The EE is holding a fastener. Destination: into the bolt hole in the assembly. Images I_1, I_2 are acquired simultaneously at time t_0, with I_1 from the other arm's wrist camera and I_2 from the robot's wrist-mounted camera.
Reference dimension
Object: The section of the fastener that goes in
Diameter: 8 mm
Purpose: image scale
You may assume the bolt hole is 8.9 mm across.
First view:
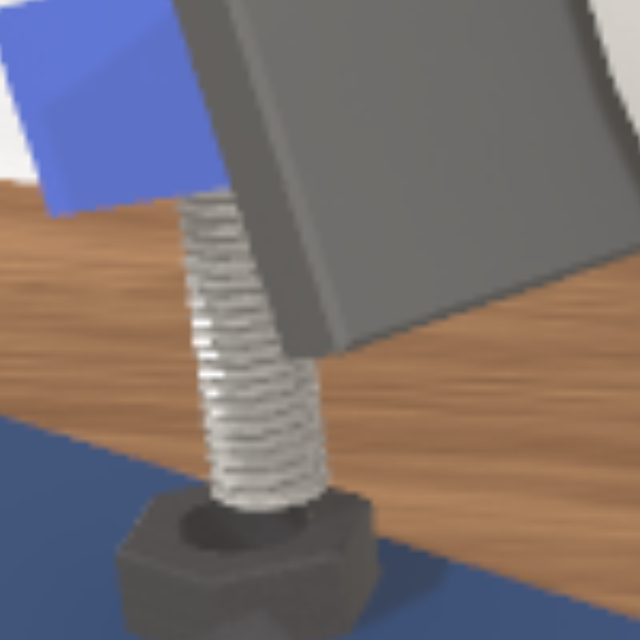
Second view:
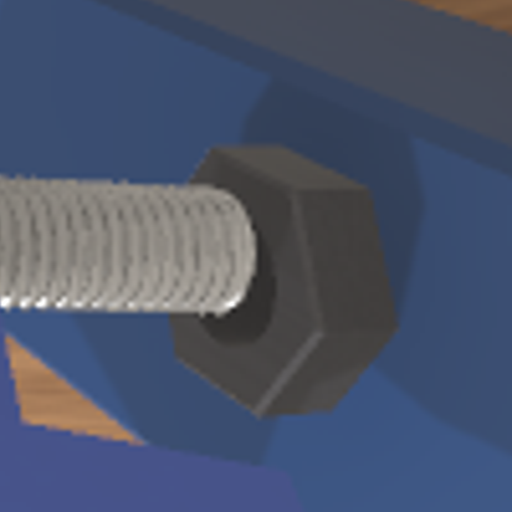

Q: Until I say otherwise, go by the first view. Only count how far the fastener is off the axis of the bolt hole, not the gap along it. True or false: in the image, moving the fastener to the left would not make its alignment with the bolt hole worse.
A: True

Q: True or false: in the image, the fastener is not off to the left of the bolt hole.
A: True
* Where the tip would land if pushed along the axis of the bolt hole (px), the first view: (274, 512)

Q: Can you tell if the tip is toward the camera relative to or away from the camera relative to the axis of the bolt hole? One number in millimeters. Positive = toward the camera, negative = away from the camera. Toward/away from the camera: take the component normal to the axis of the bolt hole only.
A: -1
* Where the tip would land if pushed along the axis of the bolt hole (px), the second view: (240, 249)
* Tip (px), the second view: (218, 250)
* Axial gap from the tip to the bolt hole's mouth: 2 mm
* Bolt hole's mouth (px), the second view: (230, 278)
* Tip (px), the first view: (271, 488)

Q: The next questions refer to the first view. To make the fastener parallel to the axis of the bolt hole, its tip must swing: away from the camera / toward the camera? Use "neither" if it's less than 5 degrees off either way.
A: neither

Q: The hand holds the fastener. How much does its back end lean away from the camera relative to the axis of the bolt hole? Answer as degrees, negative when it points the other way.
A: 3.4
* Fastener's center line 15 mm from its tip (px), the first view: (246, 282)
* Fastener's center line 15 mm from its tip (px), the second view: (17, 242)
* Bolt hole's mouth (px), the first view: (244, 522)
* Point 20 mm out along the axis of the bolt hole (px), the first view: (210, 253)
